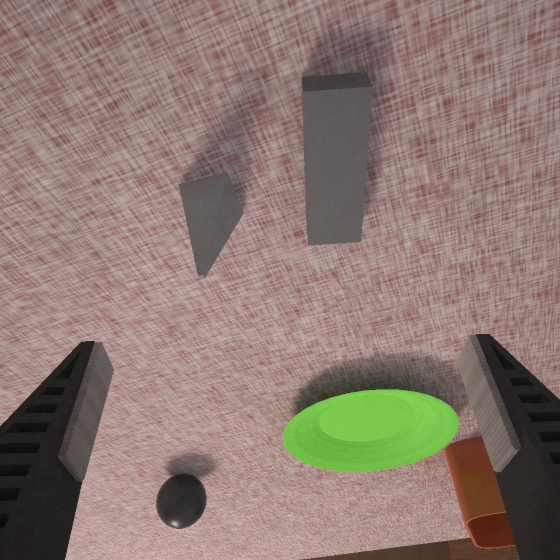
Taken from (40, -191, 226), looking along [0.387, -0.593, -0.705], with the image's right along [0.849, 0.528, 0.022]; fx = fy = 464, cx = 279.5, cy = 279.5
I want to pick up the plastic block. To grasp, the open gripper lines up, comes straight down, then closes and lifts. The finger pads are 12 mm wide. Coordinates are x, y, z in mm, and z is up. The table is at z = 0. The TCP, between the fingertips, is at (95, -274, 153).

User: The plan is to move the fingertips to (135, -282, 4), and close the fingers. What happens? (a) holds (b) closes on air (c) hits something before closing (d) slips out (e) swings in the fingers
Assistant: a

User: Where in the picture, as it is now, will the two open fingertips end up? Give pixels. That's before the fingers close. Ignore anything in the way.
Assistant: (244, 155) and (418, 153)
